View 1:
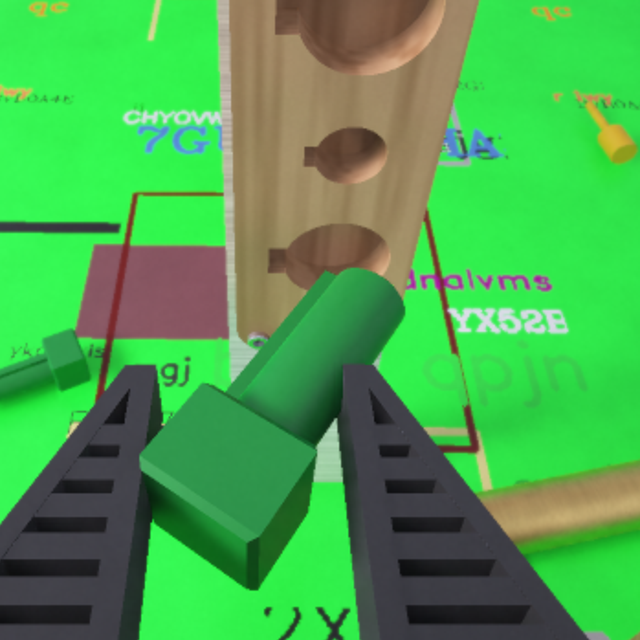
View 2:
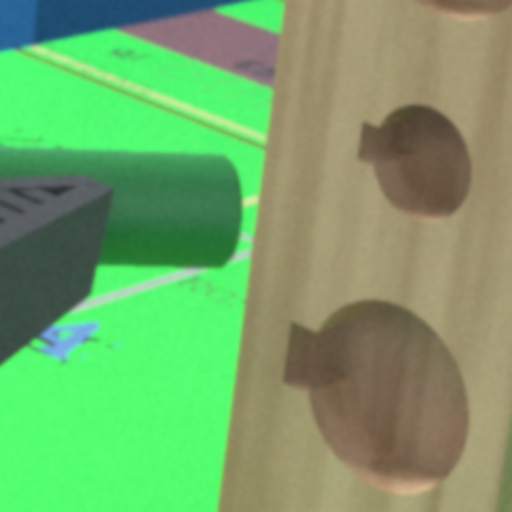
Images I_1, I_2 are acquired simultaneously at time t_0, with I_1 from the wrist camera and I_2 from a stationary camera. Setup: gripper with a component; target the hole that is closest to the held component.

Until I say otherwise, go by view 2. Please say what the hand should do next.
Swing the component's rear end 18° down in the image and 30° towards the camera, pivoting on its tip. Shift the component 1.3 mm down in the image. Then push it straight in.
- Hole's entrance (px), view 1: (350, 156)
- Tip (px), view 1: (371, 295)
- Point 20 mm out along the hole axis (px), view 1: (361, 230)
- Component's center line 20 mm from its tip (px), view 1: (305, 384)
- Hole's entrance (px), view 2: (421, 163)
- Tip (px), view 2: (227, 211)
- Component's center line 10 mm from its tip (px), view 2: (137, 208)
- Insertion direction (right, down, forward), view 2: [0.69, -0.13, 0.72]
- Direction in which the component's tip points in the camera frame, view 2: [0.97, 0.05, 0.23]
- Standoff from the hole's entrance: 35.9 mm
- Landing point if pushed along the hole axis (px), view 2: (421, 151)
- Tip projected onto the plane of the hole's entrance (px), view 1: (350, 151)
